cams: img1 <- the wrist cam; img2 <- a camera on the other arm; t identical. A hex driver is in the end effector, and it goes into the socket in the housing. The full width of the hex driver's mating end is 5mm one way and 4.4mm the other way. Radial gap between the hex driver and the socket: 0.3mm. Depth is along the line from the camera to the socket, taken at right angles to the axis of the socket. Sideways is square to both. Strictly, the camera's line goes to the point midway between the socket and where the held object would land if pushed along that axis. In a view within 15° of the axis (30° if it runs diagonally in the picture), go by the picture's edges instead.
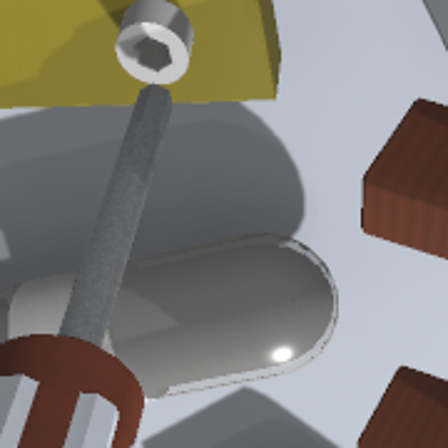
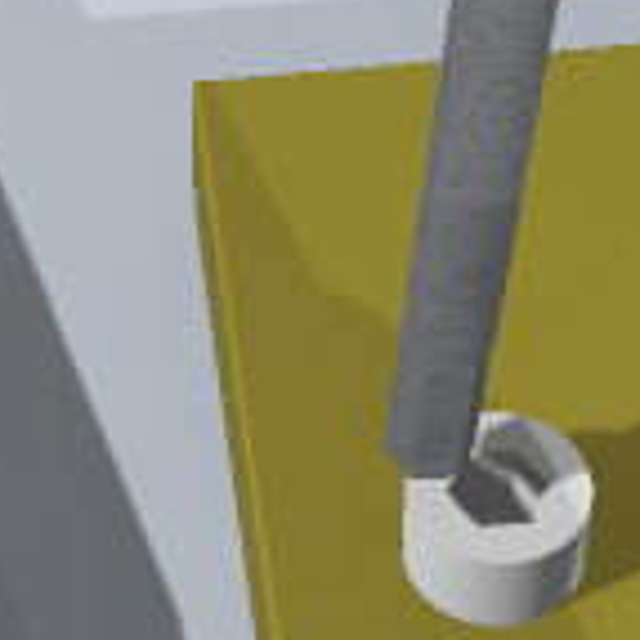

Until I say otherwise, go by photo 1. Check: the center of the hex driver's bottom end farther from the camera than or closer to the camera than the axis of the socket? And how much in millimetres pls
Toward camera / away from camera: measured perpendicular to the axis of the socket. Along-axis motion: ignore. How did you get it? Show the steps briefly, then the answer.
Photo 1: tip at (156, 96), socket at (152, 54)
Photo 2: tip at (428, 449), socket at (499, 486)
Let g be the gap along the axis, d the offset away from photo 1's camera, and s the offset to the right in photo 1
s ≈ 1.9 mm
In photo 1 it looks 5.6 mm out along the axis: 0.59 g + 0.81 d - 0.01 s = 5.6
In photo 2 it looks -4.0 mm across the axis (right is positive): -0.99 d - 0.17 s = -4.0
Solving: g = 4.4 mm, d = 3.7 mm
So: farther, 3.7 mm

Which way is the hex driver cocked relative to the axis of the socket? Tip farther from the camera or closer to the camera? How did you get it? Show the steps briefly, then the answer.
Tip at (156, 96)
50 mm back along its center line: (82, 332)
If it were straight, that would be at (99, 352)
The difference has a component of 14.7 px closer to the camera
At about 5.39 px/mm, that's 14.7 / 5.39 = 2.7 mm
Its rear end leans asin(2.7 / 50) = 3° that way, so its tip points farther from the camera
So: farther

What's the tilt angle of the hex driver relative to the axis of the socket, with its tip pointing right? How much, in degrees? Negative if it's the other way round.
+3

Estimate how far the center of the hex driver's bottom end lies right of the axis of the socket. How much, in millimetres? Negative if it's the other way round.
+1.9
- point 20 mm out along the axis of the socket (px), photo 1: (131, 141)
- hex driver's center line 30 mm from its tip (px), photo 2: (494, 60)
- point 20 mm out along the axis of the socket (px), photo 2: (521, 254)
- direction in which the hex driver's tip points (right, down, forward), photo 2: [-0.05, 0.69, 0.72]
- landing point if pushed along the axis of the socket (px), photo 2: (425, 497)
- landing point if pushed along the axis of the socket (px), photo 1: (160, 78)
